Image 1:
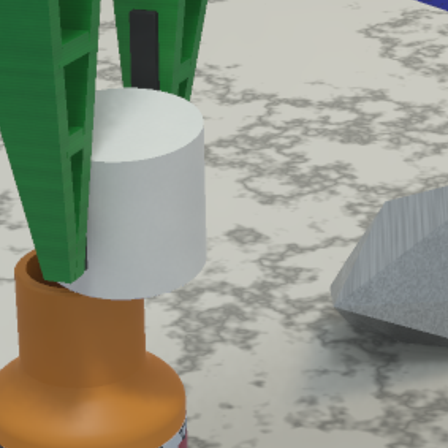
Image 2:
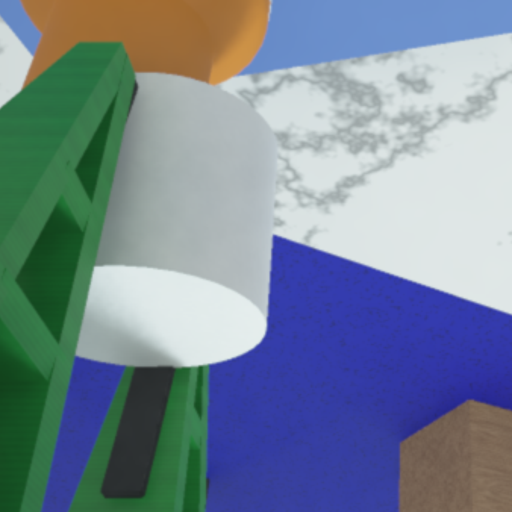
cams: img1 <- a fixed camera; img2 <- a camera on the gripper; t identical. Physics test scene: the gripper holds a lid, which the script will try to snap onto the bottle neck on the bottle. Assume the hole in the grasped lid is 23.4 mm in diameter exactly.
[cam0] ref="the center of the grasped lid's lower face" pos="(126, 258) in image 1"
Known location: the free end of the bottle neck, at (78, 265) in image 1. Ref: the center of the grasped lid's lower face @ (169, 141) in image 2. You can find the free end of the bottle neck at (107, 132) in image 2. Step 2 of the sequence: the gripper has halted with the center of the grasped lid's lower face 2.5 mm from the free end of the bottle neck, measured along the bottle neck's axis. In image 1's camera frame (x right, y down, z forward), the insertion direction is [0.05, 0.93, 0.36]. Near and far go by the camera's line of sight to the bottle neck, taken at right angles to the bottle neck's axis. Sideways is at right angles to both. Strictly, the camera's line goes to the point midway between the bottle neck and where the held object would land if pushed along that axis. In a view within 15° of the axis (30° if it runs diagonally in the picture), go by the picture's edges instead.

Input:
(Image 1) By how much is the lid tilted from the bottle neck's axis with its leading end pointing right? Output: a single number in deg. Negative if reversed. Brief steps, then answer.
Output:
Leading end at (126, 258)
20 mm back along its center line: (121, 153)
If it were straight, that would be at (122, 149)
The difference has a component of 1.4 px left
At about 6.04 px/mm, that's 1.4 / 6.04 = 0.2 mm
Its rear end leans asin(0.2 / 20) = 1° that way, so its leading end points right
Answer: 1
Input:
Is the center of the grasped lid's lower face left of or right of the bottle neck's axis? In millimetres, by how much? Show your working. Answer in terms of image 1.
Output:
Leading end at (126, 258), bottle neck at (78, 265)
Gap along the axis ≈ 2.5 mm
Pushed straight on, it lands at (126, 271)
Its miss has a component of 47.8 px right
Scale that way ≈ 5.83 px/mm
Offset = 47.8 / 5.83 = 8.2 mm
Answer: 8.2 mm right
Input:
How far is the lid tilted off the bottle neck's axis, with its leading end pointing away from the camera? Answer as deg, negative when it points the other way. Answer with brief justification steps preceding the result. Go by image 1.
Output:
If it were straight, the lid would be seen about 65° from end-on
It's seen about 59° from end-on
Its rear end leans 65 - 59 = 6° towards the camera, so its leading end points away from the camera
Answer: 6
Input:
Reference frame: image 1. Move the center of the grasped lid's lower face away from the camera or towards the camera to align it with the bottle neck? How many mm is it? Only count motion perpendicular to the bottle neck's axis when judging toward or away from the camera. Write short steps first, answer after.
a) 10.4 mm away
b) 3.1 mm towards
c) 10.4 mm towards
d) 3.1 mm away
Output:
Image 1: leading end at (126, 258), bottle neck at (78, 265)
Image 2: leading end at (169, 141), bottle neck at (107, 132)
Let g be the gap along the axis, d the offset away from image 1's camera, and s the offset to the right in image 1
s ≈ 8.2 mm
In image 1 it looks 0.9 mm out along the axis: 0.9 g + 0.43 d - 0.01 s = 0.9
In image 2 it looks 7.4 mm across the axis (right is positive): -0.8 d + 0.6 s = 7.4
Solving: g = 2.6 mm, d = -3.1 mm
Answer: d
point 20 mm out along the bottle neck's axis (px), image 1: (73, 157)
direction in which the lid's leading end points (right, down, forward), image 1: [0.06, 0.90, 0.44]
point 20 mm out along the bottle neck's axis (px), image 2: (71, 259)
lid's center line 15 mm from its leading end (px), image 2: (155, 242)
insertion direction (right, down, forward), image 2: [-0.02, -0.82, 0.58]
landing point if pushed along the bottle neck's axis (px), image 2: (172, 127)
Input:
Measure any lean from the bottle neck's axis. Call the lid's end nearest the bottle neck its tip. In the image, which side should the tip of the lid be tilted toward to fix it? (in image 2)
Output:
Right
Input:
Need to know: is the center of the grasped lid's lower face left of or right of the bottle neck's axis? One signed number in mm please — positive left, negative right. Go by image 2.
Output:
-7.6
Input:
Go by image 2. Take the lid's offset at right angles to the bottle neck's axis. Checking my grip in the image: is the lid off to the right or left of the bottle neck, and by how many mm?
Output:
Right, 7.6 mm
